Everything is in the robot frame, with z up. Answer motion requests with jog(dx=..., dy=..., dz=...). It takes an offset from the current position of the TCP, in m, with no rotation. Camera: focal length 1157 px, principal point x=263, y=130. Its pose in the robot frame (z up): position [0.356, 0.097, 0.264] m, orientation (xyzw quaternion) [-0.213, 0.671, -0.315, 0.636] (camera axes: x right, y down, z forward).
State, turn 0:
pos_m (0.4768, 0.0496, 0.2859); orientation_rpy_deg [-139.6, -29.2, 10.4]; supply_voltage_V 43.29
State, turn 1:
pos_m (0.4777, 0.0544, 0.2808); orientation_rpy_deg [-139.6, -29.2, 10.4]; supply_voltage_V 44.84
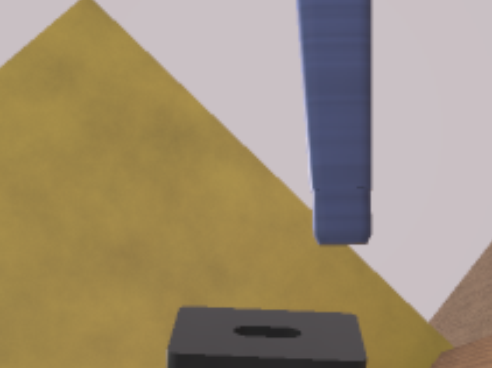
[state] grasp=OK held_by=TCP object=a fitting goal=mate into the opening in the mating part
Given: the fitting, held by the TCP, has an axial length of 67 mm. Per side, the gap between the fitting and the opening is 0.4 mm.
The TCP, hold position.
jog(dx=0.0000, dy=0.0000, dz=0.0000)

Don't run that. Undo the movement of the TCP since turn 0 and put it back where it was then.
jog(dx=-0.0009, dy=-0.0048, dz=0.0051)

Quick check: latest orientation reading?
[-139.6, -29.2, 10.4]
